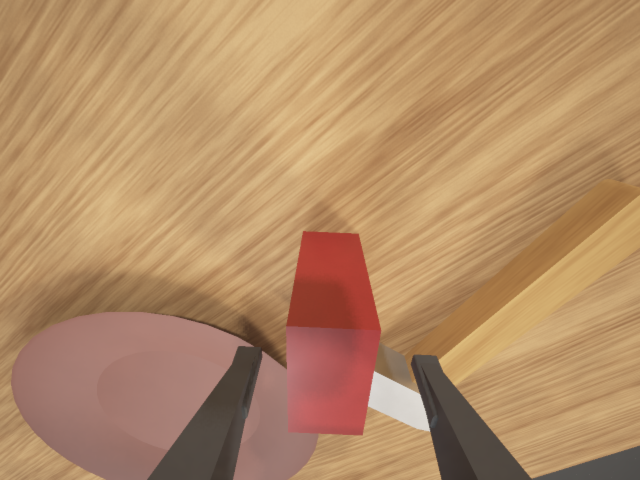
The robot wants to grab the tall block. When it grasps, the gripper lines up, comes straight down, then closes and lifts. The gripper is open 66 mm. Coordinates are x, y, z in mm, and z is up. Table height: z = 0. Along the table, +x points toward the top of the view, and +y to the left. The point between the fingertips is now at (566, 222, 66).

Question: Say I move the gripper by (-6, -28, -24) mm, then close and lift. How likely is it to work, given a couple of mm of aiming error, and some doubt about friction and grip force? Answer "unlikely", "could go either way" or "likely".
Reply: unlikely

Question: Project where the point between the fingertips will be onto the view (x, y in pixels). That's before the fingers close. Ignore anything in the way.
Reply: (388, 327)

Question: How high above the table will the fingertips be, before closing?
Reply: 42 mm
